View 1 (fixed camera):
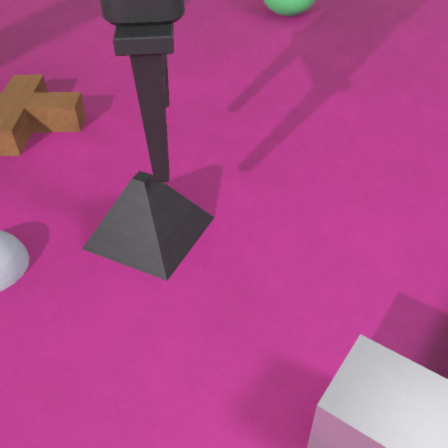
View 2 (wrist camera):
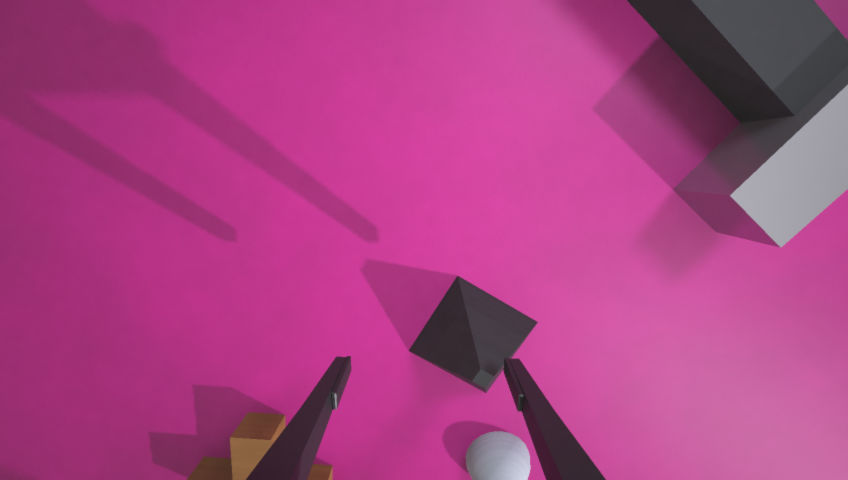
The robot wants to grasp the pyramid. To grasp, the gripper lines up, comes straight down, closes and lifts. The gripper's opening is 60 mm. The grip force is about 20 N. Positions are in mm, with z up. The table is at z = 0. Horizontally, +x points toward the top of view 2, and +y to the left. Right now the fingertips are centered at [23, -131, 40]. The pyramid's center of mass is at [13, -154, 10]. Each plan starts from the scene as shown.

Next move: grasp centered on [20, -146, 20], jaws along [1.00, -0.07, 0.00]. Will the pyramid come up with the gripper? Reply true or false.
false

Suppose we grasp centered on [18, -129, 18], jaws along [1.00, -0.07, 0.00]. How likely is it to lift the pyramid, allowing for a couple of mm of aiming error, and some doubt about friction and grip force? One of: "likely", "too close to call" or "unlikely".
unlikely
